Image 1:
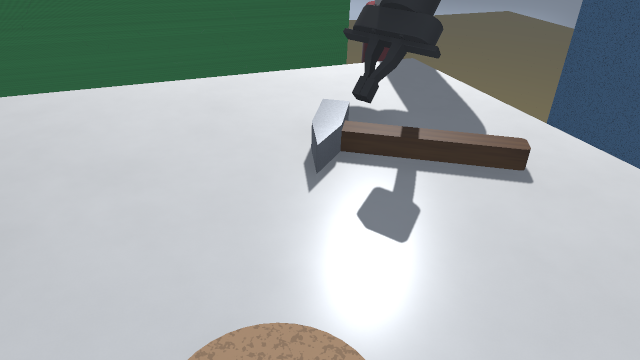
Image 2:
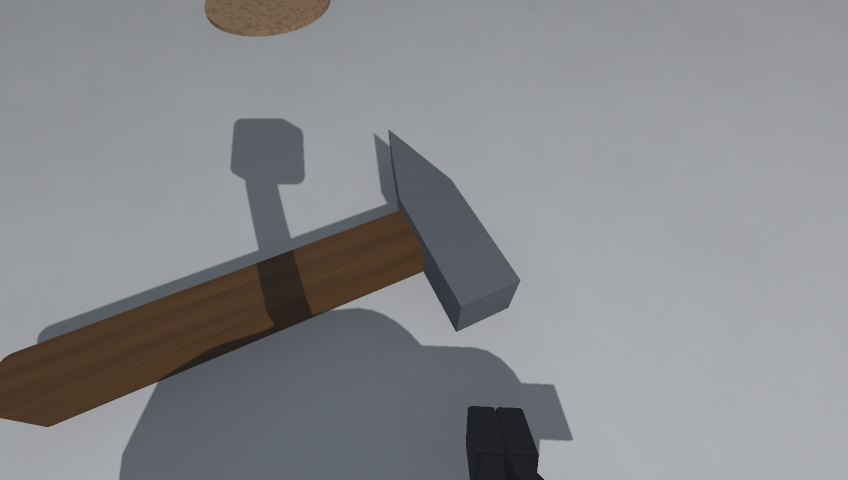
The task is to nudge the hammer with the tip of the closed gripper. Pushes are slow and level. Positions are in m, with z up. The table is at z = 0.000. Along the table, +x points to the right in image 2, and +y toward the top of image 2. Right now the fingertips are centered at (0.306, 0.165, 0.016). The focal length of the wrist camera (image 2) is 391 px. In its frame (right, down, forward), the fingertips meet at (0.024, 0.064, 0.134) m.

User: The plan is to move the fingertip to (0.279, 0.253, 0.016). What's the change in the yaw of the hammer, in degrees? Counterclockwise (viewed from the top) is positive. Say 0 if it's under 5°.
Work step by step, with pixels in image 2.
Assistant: The push goes from (493, 426) to (416, 221).
In image 2, it goes mostly up.
The center of mass is at (424, 239).
The push's line passes through the center of mass.
Pushing up, through the center of mass, slides it with almost no turn.
Answer: 0
